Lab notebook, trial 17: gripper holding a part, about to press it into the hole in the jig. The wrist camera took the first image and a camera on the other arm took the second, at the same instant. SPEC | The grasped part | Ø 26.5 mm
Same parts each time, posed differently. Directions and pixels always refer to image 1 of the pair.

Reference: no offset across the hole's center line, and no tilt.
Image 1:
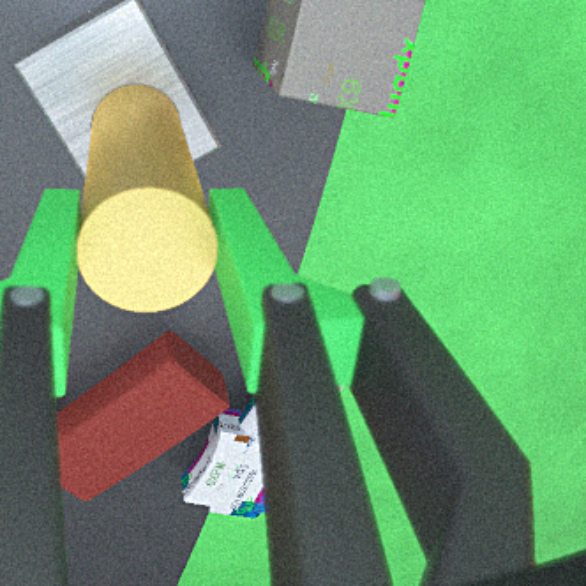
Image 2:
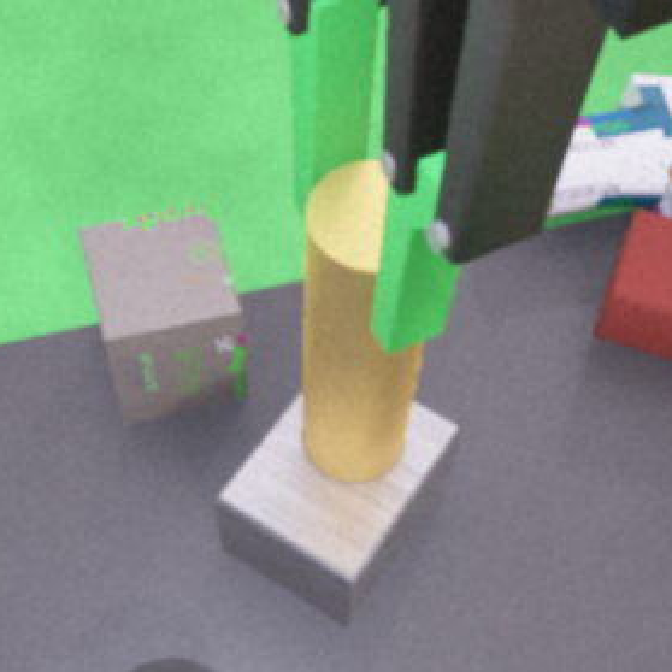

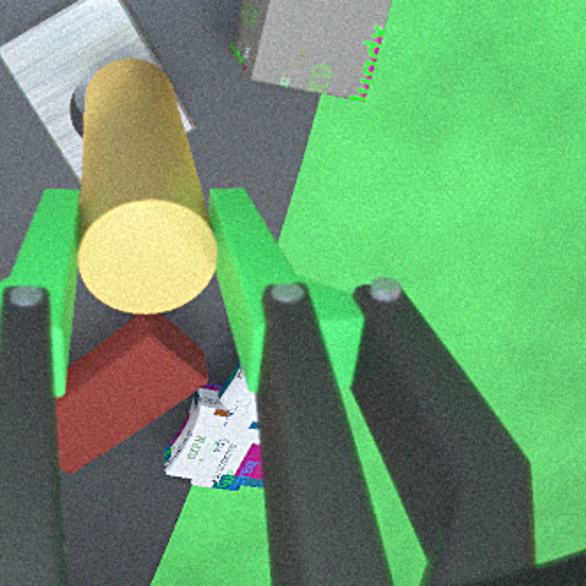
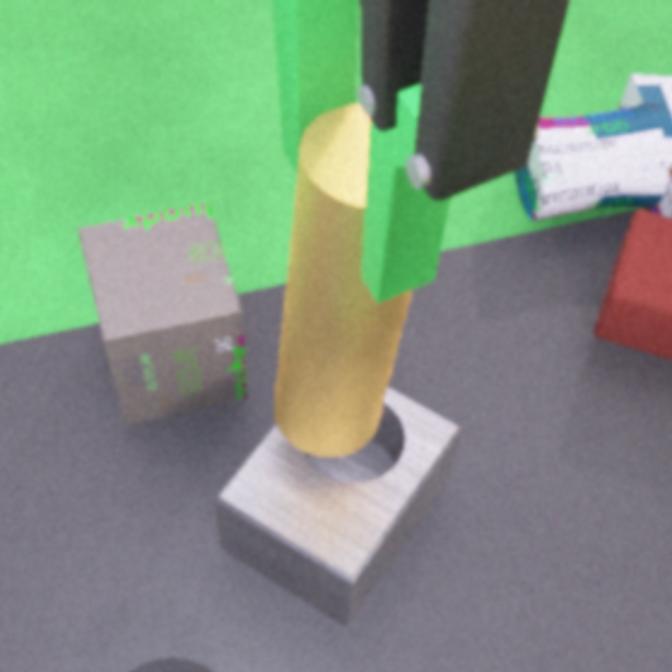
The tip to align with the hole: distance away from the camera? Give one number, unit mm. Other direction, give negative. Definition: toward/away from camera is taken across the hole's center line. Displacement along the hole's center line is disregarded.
5

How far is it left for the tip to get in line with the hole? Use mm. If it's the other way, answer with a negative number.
5
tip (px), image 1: (129, 100)

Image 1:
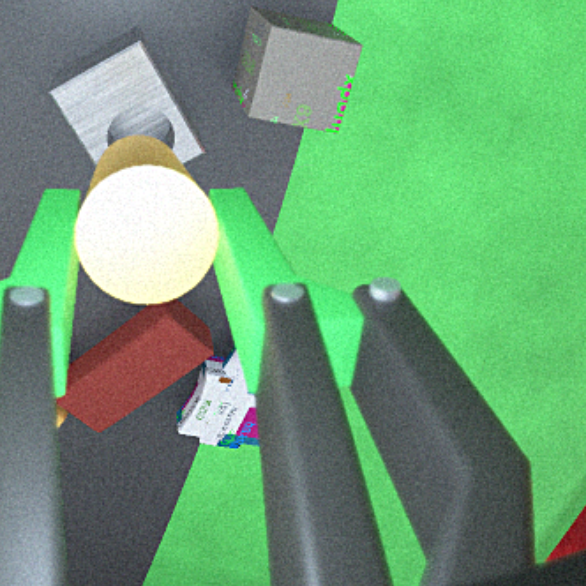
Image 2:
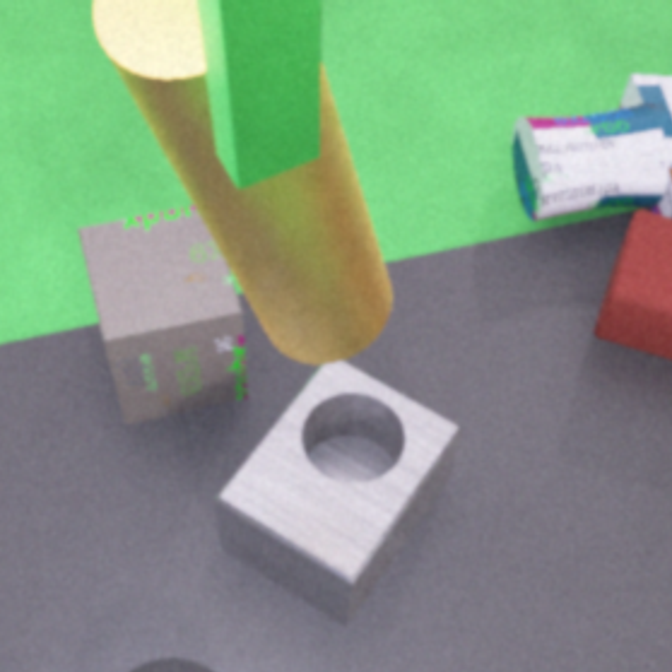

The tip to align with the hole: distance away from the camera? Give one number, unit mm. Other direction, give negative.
12

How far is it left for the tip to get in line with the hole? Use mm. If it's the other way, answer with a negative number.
-2
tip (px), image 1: (138, 178)

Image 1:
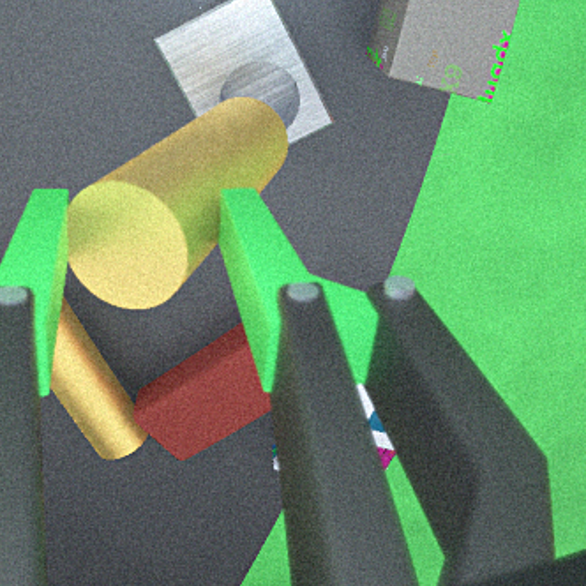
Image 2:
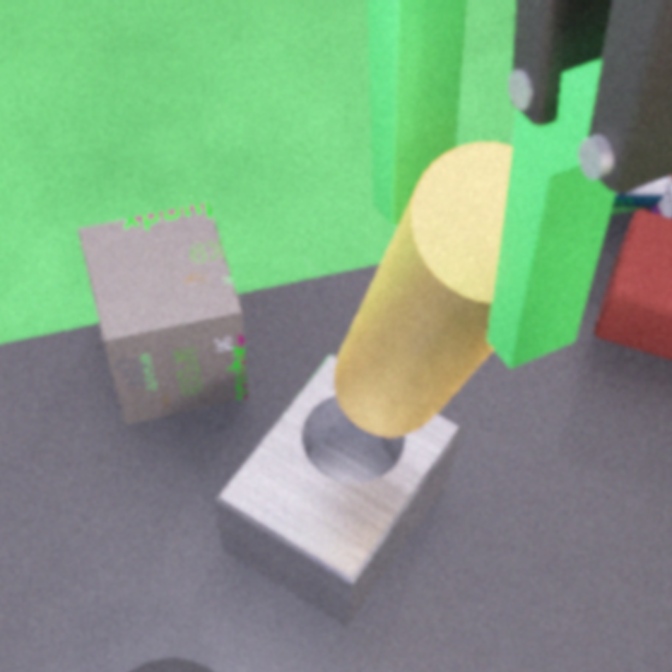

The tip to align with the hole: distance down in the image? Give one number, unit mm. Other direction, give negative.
-5

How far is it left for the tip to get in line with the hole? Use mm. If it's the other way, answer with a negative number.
-5
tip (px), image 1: (244, 141)

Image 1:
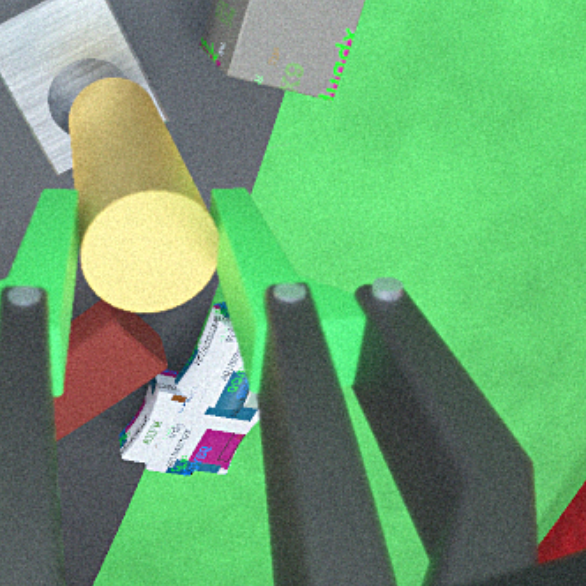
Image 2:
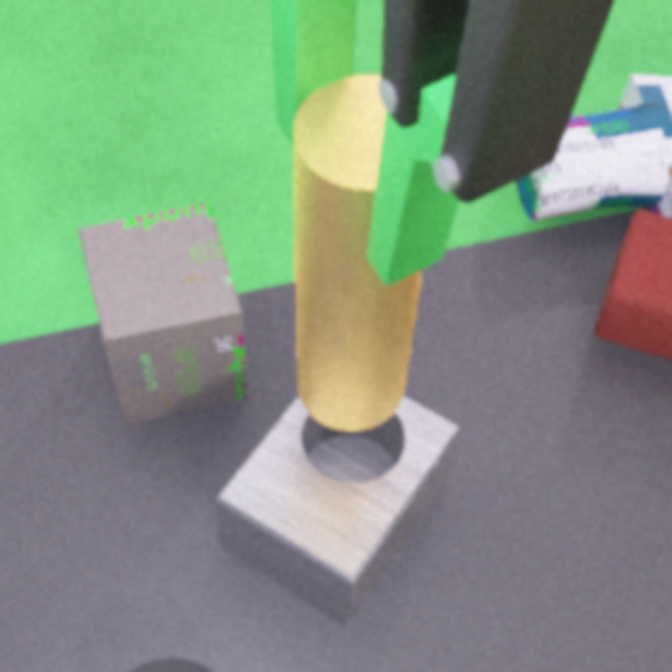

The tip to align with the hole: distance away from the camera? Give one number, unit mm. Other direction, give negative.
-3

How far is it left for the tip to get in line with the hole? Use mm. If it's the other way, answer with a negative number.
5
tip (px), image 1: (113, 120)

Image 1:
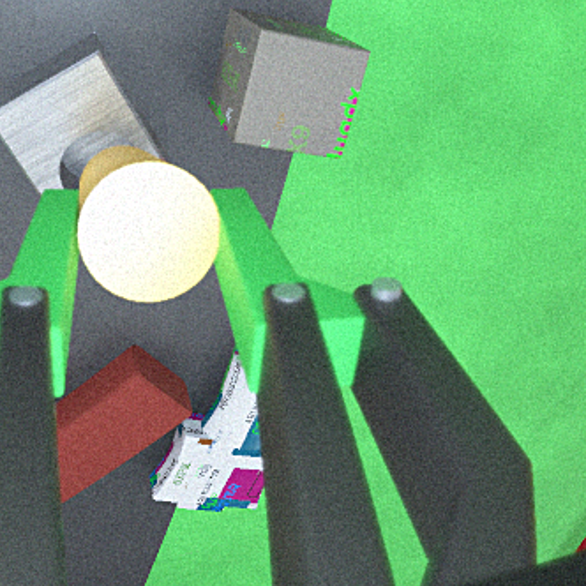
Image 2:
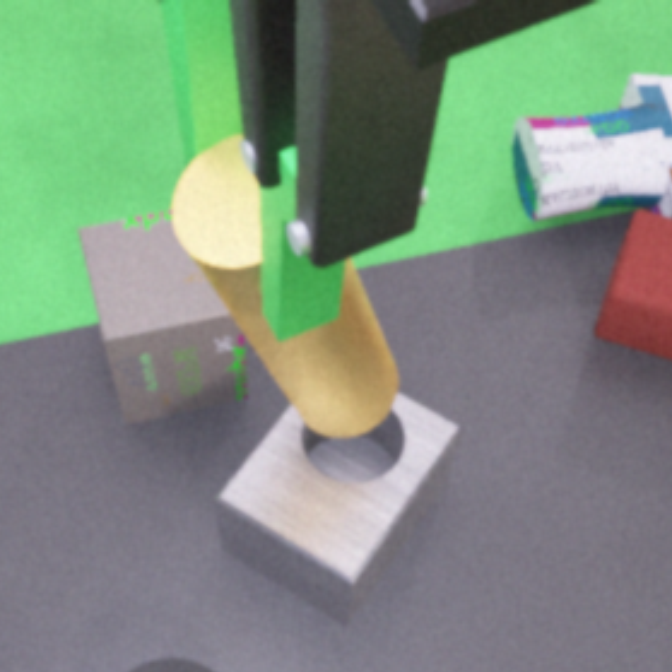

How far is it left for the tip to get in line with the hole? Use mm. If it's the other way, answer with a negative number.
6
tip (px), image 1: (123, 188)
